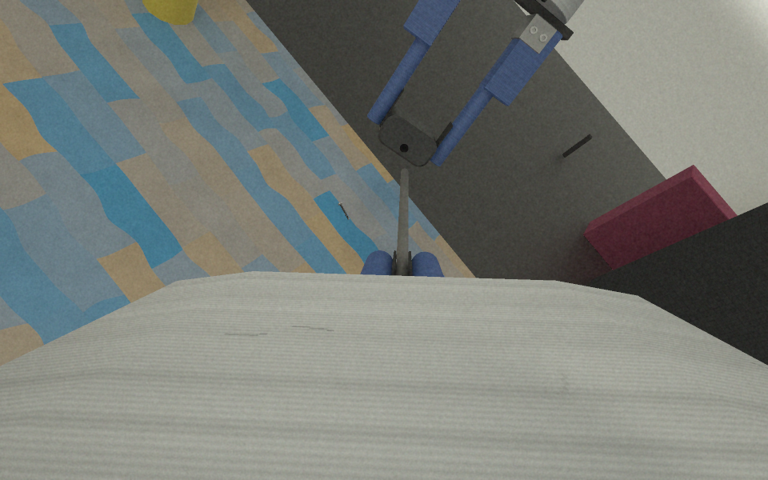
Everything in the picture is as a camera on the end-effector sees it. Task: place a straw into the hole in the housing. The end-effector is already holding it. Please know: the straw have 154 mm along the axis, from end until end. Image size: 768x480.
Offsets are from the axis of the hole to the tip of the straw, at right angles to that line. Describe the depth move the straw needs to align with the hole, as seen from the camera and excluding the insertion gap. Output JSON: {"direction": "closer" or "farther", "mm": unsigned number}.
{"direction": "closer", "mm": 10.0}
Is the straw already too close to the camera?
No
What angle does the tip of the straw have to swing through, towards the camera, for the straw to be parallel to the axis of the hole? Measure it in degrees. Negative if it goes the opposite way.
0
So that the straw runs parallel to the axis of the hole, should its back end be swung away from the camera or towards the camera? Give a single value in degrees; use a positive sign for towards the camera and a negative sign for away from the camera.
0
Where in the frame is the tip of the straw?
(404, 171)
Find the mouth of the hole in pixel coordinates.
(404, 148)
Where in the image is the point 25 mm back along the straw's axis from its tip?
(404, 184)
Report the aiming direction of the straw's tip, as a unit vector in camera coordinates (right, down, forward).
[0.05, -0.45, 0.89]
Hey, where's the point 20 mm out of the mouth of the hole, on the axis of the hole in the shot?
(403, 155)
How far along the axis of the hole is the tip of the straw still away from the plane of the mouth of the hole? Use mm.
Can't tell exactly when looking along the axis: probably 0 to 29 mm. A look from the side would settle it.
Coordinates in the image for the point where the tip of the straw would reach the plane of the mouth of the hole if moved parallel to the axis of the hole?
(404, 162)
